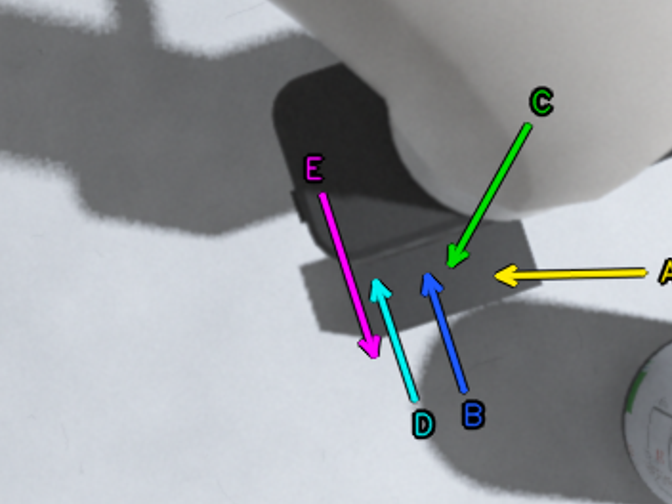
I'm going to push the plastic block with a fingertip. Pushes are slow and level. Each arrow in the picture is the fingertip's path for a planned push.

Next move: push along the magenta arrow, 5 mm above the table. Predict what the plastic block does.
It slides, and turns counterclockwise by about 55° (seen from above).
